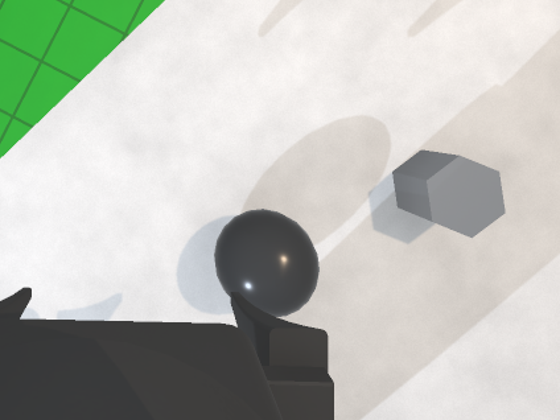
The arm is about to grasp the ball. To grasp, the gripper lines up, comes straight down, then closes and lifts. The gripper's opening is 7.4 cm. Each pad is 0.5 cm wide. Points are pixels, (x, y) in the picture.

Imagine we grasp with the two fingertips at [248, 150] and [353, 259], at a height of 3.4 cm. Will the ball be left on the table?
Yes
